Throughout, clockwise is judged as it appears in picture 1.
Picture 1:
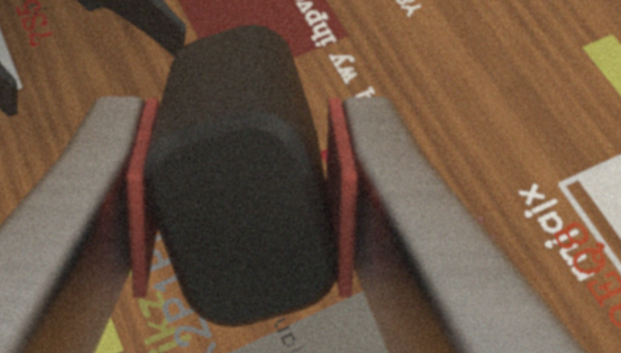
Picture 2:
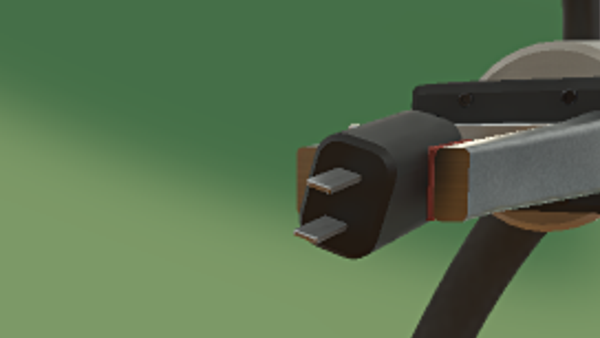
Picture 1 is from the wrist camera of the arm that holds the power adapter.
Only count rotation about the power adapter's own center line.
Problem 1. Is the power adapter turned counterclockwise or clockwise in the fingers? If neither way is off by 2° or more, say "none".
Counterclockwise
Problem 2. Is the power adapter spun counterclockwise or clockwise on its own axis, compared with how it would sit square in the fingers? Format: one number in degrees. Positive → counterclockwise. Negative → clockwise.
18
